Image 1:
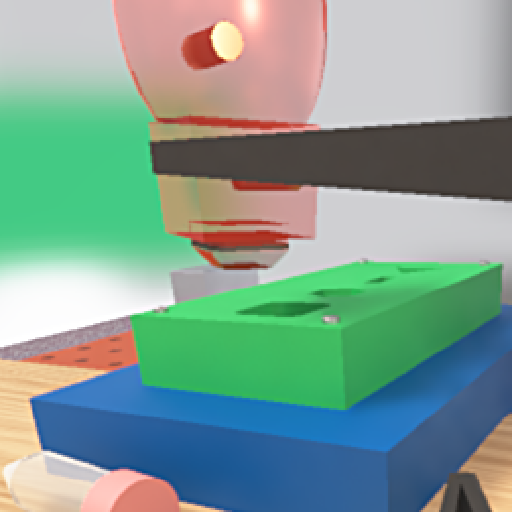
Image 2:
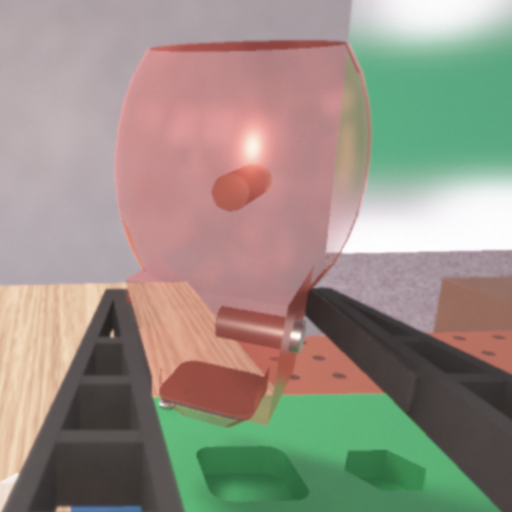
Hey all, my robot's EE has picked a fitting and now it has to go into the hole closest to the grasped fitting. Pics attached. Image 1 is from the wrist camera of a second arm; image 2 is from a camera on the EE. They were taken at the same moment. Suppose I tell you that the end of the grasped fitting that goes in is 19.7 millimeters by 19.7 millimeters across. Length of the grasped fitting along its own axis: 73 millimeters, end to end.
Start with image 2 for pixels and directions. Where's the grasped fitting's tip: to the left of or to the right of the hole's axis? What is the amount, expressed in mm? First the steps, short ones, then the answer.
Tip at [212, 408], hole at [249, 471]
Gap along the axis ≈ 11.2 mm
Pushed straight in, it lands at [209, 454]
Its miss has a component of 40.7 px left
Scale that way ≈ 4.81 px/mm
Offset = 40.7 / 4.81 = 8.5 mm
Final answer: 8.5 mm left
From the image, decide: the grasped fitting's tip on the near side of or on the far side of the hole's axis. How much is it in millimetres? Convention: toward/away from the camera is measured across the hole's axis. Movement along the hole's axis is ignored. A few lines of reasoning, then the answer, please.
Image 2: tip at [212, 408], hole at [249, 471]
Image 1: tip at [241, 266], hole at [284, 308]
Let g be the gap along the axis, d the offset away from image 2's camera, and s the offset to the right in image 2
s ≈ -8.5 mm
In image 2 it looks 11.8 mm out along the axis: 0.85 g + 0.53 d + 0.02 s = 11.8
In image 1 it looks -9.5 mm across the axis (right is positive): -0.63 d + 0.77 s = -9.5
Solving: g = 11.2 mm, d = 4.7 mm
Final answer: 4.7 mm to the far side
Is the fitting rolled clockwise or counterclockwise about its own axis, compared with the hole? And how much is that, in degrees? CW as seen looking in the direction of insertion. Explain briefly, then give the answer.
Across its tip, its midline runs from [185, 401] to [240, 415]
Matched to the hole, that would run from [184, 408] to [240, 408]
So it's rolled about 30° clockwise
Final answer: 30 degrees clockwise
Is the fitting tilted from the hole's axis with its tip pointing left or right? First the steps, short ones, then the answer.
Tip at [212, 408]
50 mm back along its center line: [231, 176]
If it were straight, that would be at [225, 175]
The difference has a component of 7.2 px right
At about 5.39 px/mm, that's 7.2 / 5.39 = 1.3 mm
Its tail end leans asin(1.3 / 50) = 1° that way, so its tip points left
Final answer: left
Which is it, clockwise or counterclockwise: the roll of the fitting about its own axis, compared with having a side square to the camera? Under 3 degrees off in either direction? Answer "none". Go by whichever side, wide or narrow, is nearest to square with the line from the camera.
clockwise
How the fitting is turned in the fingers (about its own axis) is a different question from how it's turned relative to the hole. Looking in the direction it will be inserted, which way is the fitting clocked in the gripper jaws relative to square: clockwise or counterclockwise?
Clockwise
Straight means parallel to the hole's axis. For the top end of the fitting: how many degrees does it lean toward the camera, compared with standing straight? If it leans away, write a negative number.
+3°
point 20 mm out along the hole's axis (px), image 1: [276, 226]
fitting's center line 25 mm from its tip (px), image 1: [234, 153]
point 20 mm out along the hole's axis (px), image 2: [256, 384]
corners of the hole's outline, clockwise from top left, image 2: [192, 446], [280, 445], [315, 500], [213, 501]
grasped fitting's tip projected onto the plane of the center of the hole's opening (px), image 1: [246, 312]
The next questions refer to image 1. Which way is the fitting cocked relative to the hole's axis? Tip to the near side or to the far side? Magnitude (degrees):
1 degree to the far side
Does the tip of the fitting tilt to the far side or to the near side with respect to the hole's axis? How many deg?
1 degree to the far side
